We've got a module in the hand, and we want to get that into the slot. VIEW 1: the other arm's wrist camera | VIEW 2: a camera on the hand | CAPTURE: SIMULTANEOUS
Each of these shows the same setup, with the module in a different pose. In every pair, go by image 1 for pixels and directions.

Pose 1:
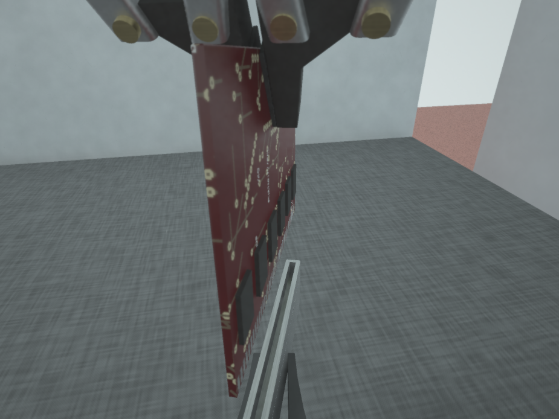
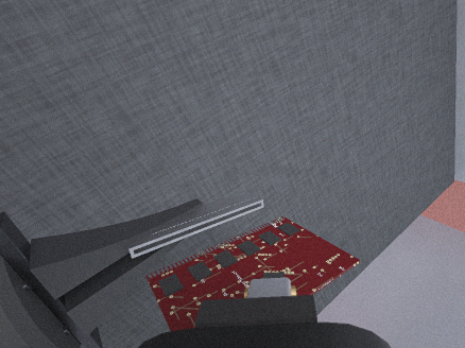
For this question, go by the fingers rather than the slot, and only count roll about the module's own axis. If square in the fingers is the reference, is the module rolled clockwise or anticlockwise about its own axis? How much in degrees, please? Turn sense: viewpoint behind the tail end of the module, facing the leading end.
0.0°
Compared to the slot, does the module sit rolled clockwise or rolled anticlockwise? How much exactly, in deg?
0.0°
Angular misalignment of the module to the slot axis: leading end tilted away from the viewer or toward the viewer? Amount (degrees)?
toward, 0.2°
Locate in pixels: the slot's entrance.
(275, 334)
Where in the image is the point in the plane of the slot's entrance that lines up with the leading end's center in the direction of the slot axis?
(275, 333)
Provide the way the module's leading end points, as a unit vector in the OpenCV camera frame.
[0.01, 0.91, 0.41]

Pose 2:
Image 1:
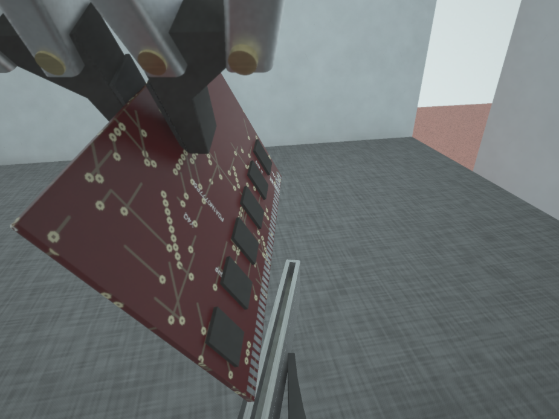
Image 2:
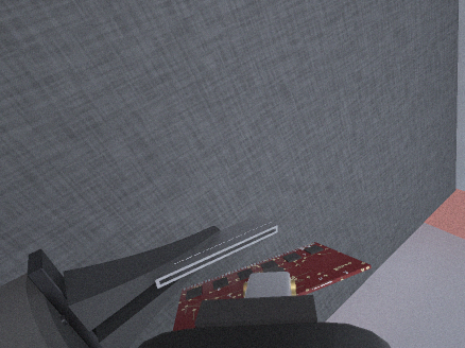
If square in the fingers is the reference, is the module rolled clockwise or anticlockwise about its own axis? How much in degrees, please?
anticlockwise, 5.0°
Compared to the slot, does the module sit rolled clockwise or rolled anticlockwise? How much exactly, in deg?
anticlockwise, 1.2°
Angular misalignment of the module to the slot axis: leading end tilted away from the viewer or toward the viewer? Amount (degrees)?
away, 14.1°
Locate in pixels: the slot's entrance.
(275, 334)
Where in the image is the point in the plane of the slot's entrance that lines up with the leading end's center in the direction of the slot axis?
(271, 319)
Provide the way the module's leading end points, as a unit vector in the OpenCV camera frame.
[0.44, 0.69, 0.57]

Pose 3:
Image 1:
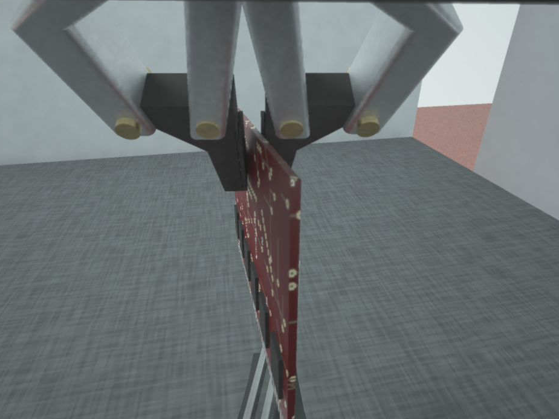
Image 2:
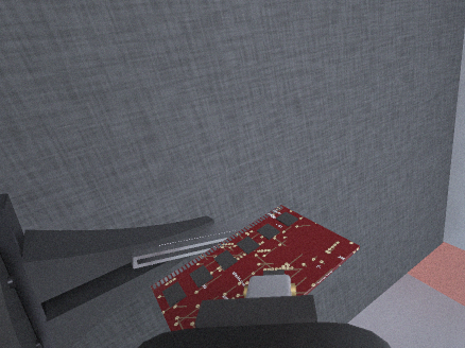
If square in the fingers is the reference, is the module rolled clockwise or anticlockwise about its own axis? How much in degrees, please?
anticlockwise, 10.6°
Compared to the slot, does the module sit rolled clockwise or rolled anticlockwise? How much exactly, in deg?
anticlockwise, 23.1°
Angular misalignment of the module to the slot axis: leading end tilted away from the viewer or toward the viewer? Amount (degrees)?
away, 0.1°
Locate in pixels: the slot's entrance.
(275, 334)
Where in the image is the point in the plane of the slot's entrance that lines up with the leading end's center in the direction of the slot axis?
(257, 331)
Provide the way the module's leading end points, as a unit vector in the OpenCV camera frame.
[0.00, 0.91, 0.41]
